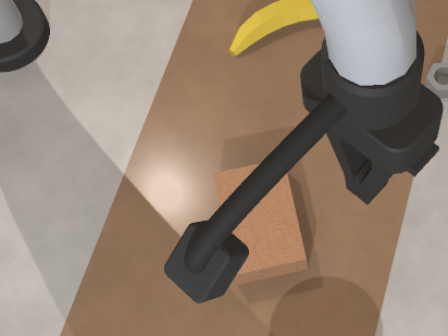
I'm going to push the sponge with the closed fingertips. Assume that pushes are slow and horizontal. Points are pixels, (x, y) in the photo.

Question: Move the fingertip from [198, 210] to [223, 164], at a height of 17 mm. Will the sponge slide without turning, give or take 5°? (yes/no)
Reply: no
